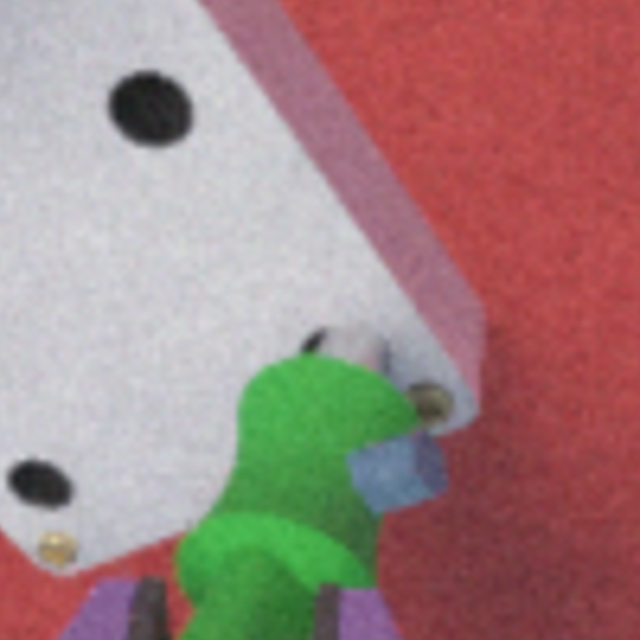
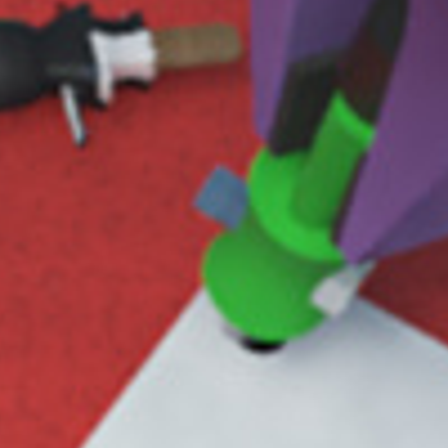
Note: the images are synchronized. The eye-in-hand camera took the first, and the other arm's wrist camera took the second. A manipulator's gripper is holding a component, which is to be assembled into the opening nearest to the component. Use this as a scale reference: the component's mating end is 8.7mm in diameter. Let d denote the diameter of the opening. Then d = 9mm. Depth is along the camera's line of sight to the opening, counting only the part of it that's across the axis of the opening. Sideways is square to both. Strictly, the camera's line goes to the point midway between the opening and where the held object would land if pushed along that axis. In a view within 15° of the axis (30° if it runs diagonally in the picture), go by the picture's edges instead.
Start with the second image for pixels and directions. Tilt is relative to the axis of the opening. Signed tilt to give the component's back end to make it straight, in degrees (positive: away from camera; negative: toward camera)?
+3°
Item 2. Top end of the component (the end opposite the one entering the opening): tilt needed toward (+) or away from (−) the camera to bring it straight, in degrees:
-3°
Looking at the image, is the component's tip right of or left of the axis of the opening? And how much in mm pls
Left, 3.2 mm
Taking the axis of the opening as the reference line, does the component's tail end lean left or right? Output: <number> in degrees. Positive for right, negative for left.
+5
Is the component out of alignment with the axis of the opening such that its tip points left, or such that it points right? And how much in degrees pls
Left, 5°
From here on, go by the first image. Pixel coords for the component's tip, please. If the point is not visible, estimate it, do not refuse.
[357, 348]
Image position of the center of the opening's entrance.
[339, 359]
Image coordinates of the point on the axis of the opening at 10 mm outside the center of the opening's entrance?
[328, 414]
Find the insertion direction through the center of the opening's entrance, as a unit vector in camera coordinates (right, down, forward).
[0.03, -0.74, 0.68]
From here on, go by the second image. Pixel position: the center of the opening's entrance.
[259, 329]
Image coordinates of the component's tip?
[242, 321]
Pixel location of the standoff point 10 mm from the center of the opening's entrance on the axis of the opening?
[274, 295]
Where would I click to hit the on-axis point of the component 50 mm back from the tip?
[356, 141]
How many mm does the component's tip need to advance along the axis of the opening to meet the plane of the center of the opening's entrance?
0.6 mm
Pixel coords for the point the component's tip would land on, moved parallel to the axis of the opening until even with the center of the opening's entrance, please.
[241, 323]
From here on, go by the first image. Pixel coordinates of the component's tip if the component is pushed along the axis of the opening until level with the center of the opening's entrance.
[357, 345]
